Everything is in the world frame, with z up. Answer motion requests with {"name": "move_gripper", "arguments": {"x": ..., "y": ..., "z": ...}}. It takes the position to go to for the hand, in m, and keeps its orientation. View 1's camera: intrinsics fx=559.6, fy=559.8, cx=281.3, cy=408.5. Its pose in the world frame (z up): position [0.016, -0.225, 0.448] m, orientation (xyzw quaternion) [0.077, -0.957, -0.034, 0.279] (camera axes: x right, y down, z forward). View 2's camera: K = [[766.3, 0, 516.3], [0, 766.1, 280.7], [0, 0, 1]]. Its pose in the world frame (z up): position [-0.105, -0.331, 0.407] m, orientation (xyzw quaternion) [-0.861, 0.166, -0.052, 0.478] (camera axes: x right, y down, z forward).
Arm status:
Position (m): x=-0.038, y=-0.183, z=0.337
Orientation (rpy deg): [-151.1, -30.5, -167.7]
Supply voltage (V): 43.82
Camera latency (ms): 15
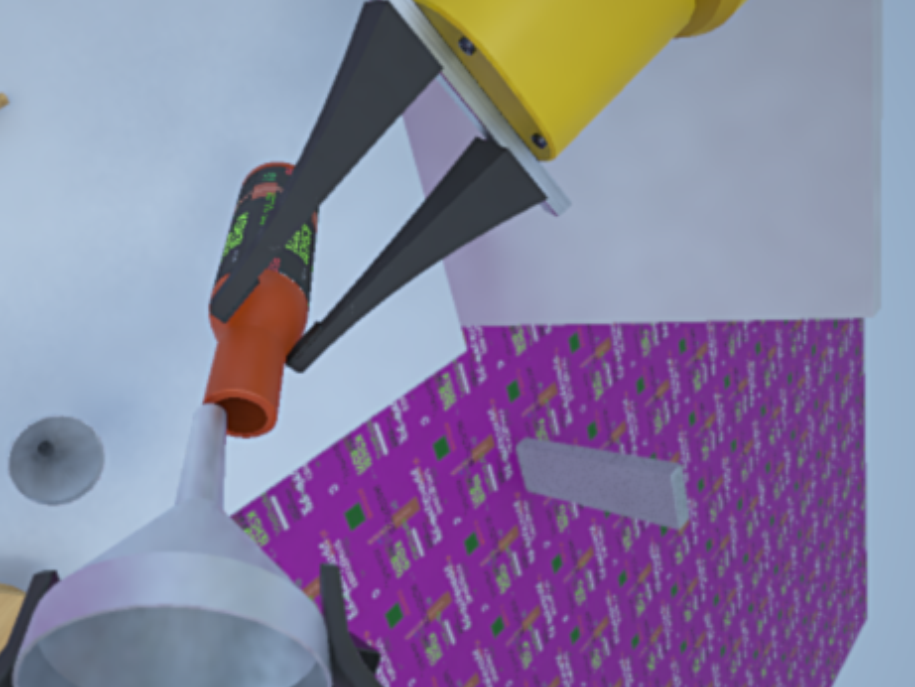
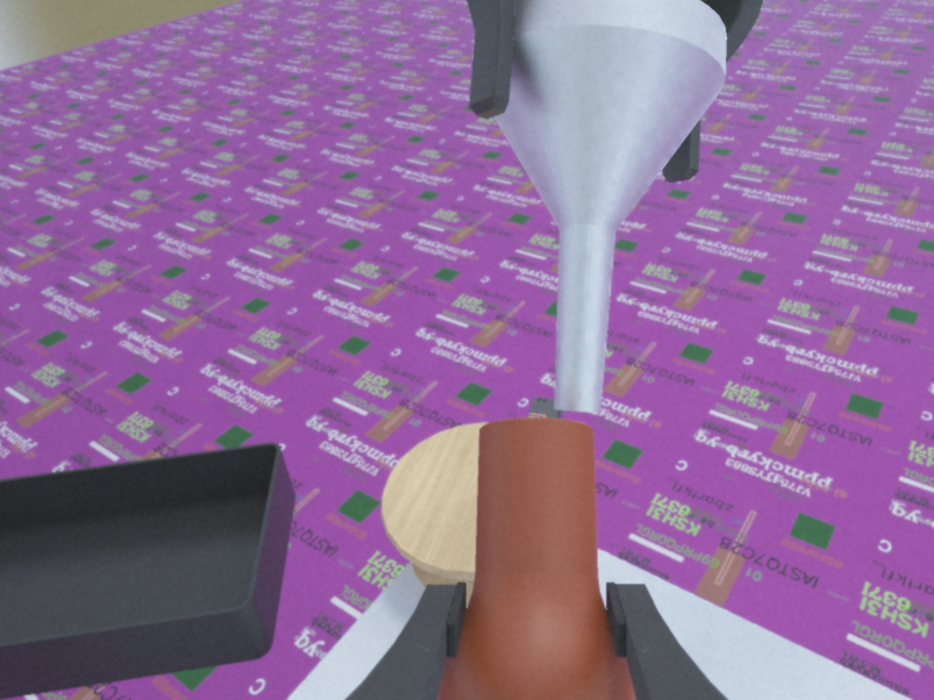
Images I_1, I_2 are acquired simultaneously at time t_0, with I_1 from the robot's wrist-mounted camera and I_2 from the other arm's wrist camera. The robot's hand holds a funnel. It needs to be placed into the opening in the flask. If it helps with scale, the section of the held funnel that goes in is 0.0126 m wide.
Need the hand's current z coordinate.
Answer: 0.337 m
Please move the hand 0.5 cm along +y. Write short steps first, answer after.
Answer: Now at x=-0.038, y=-0.183, z=0.337
Move by x=0.000, y=0.005, z=0.000
x: -0.038 + 0.000 = -0.038
y: -0.183 + 0.005 = -0.178
z: 0.337 + 0.000 = 0.337
Final answer: {"name": "move_gripper", "arguments": {"x": -0.038, "y": -0.178, "z": 0.337}}
